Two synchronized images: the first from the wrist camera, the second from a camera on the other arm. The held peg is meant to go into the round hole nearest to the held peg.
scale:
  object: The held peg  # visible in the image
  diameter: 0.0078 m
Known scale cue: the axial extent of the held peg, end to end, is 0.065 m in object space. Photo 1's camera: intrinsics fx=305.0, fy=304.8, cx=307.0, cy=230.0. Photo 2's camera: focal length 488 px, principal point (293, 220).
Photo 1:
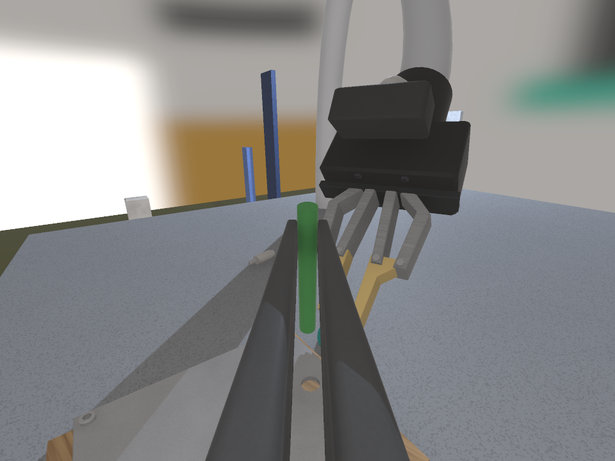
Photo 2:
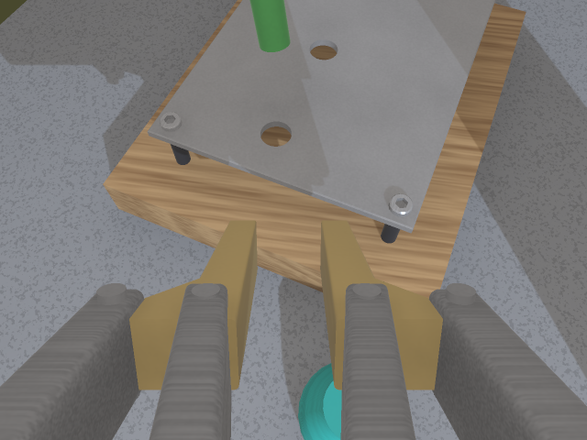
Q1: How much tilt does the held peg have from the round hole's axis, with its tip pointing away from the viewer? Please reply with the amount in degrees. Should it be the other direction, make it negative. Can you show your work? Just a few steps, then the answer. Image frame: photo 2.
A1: If it were straight, the held peg would be seen about 48° from end-on
It's seen about 60° from end-on
Its top leans 60 - 48 = 12° away from the viewer, so its tip points toward the viewer
=> -12

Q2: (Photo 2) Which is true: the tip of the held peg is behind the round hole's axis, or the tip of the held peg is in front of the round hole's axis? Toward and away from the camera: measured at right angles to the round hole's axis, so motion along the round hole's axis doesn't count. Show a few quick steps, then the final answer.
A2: Photo 2: tip at (274, 43), round hole at (276, 133)
Photo 1: tip at (307, 327), round hole at (310, 383)
Let g be the gap along the axis, d the offset away from photo 2's camera, and s the offset to the right in photo 2
s ≈ 0.8 mm
In photo 2 it looks 22.0 mm out along the axis: 0.62 g + 0.79 d = 22.0
In photo 1 it looks 24.1 mm out along the axis: 0.7 g - 0.63 d + 0.34 s = 24.1
Solving: g = 34.6 mm, d = 0.7 mm
=> behind

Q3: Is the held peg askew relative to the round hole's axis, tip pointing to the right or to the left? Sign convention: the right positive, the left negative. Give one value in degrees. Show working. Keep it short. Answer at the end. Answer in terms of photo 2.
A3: Tip at (274, 43)
10 mm back along its center line: (267, 4)
If it were straight, that would be at (273, 8)
The difference has a component of 5.4 px to the left
At about 4.35 px/mm, that's 5.4 / 4.35 = 1.2 mm
Its top leans asin(1.2 / 10) = 7° that way, so its tip points to the right
=> 7
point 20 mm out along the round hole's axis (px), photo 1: (310, 351)
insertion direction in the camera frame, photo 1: [0.01, 0.95, 0.32]
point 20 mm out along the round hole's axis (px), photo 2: (273, 87)
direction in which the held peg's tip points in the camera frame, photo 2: [0.13, 0.63, 0.76]
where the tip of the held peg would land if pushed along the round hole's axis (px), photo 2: (278, 131)
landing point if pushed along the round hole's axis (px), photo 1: (308, 384)

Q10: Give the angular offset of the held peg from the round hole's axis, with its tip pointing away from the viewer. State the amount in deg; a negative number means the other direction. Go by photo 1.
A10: 14

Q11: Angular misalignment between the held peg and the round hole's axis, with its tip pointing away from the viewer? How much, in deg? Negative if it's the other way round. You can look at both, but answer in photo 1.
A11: 14
